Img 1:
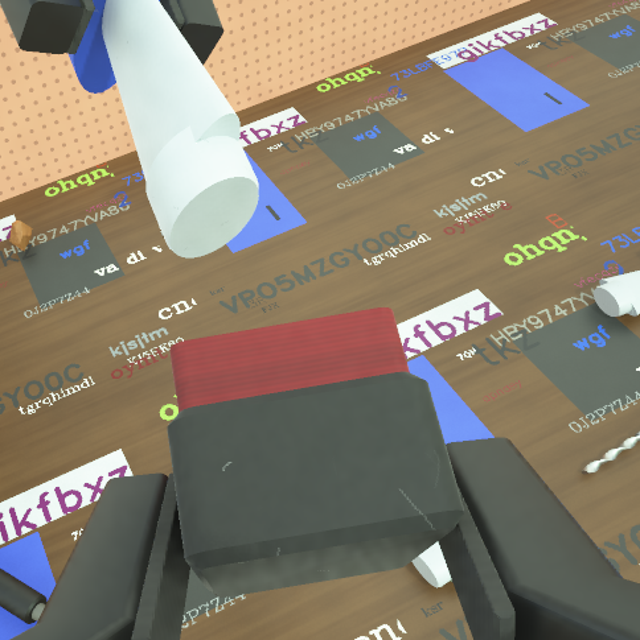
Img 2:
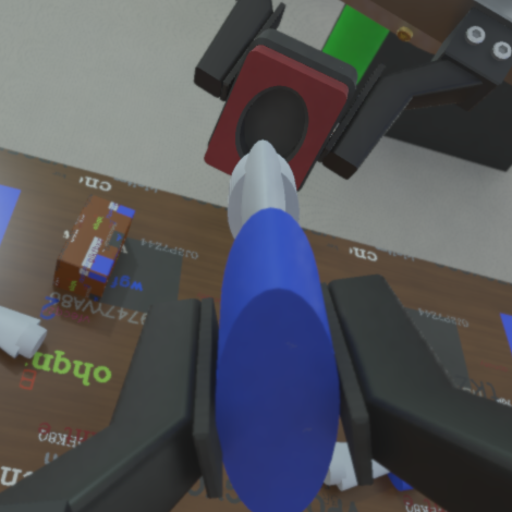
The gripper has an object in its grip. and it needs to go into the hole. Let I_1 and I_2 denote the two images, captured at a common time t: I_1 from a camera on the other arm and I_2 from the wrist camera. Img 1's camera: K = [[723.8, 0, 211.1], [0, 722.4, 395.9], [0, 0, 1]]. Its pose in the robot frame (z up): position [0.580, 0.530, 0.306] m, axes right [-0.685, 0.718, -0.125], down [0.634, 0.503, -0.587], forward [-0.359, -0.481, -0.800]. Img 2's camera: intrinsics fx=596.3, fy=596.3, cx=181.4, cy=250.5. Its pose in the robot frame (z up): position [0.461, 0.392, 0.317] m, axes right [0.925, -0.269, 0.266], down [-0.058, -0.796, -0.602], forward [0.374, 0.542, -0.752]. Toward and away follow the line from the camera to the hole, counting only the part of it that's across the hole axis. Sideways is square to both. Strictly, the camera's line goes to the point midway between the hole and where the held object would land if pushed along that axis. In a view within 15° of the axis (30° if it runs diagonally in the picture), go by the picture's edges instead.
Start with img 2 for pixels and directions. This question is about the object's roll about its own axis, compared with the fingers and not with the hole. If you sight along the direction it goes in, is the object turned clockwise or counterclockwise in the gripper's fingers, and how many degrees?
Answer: Clockwise, 7 degrees
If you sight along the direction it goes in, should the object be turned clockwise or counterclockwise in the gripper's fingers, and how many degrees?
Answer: Counterclockwise, 7 degrees
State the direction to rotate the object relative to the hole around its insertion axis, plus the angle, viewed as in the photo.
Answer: clockwise, 25°
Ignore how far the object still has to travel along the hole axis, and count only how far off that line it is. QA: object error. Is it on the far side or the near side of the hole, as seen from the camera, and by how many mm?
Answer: Far side, 3 mm
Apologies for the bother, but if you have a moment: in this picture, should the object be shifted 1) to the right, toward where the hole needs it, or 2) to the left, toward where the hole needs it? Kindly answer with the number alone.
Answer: 2
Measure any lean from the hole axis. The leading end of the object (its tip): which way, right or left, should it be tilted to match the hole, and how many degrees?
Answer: Right, 12°
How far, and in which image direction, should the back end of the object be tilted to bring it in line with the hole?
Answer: 12° to the left
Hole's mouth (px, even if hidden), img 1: (279, 377)
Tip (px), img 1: (213, 220)
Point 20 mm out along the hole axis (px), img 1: (252, 248)
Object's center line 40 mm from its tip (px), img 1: (128, 26)
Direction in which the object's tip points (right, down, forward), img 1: [0.35, 0.88, -0.31]
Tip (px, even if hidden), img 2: (261, 192)
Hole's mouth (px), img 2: (270, 130)
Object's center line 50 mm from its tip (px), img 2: (271, 346)
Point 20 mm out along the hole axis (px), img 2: (255, 157)
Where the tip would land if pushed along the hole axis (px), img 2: (282, 149)
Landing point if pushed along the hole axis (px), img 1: (245, 392)
